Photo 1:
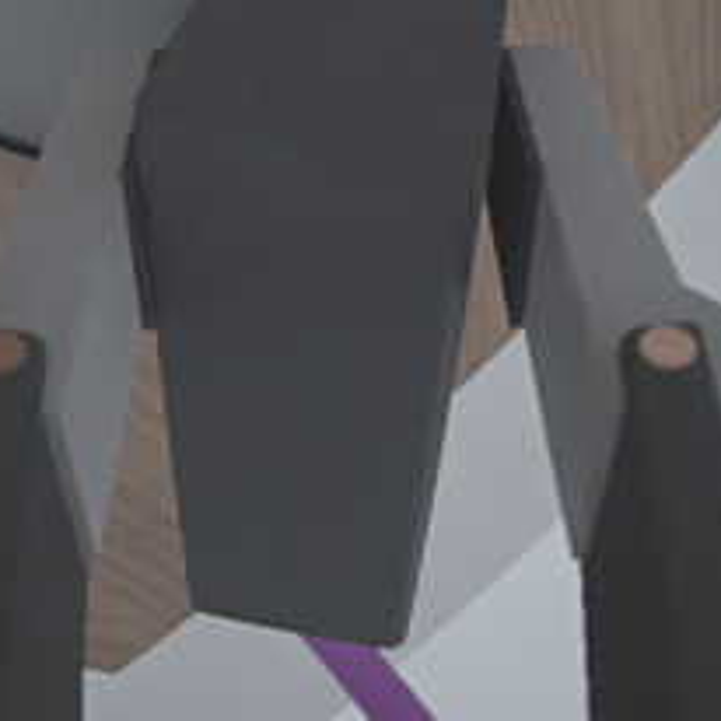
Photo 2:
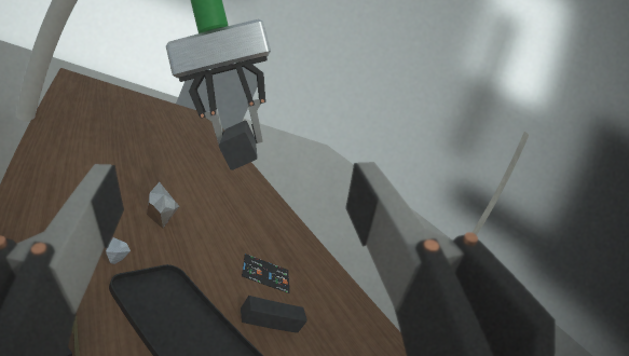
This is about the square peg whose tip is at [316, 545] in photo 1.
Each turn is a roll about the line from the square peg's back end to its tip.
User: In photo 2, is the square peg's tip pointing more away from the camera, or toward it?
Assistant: Toward
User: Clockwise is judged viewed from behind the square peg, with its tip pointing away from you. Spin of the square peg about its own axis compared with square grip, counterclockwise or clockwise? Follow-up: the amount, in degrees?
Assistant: Clockwise, 12°
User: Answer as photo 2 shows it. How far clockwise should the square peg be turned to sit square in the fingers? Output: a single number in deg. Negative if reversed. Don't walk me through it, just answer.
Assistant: 12
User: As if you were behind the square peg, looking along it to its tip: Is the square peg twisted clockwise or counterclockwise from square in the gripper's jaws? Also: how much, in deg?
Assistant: Clockwise, 12°
